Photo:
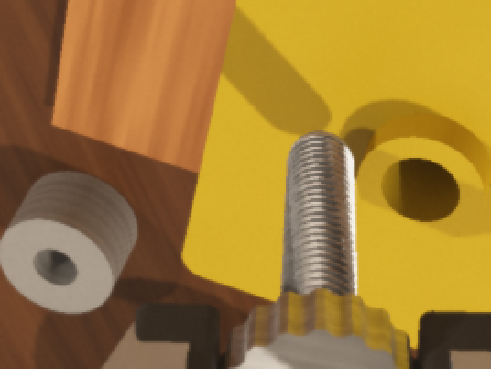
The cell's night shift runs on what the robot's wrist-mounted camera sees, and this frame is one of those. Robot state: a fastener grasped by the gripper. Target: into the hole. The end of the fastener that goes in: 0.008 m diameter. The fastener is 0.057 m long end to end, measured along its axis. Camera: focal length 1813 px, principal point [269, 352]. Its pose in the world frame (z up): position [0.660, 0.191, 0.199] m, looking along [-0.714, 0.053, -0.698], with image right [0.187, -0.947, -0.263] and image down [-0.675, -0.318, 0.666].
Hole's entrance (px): [420, 190]
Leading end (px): [320, 160]
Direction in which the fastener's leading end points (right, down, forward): [0.03, -0.51, 0.86]
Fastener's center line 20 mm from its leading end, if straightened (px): [276, 266]
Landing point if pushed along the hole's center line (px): [322, 153]

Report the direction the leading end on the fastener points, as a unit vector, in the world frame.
[-0.27, 0.18, -0.95]

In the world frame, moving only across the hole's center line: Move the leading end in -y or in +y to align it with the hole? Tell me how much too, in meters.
-y, 0.012 m

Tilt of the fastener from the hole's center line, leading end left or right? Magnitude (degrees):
Left, 9.6°

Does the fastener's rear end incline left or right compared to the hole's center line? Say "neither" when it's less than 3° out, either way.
Right

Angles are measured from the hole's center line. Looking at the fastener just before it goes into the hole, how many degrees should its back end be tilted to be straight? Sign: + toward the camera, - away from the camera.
-16.3°

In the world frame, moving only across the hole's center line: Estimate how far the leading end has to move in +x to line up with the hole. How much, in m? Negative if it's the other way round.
-0.001
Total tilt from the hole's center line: 18.8°
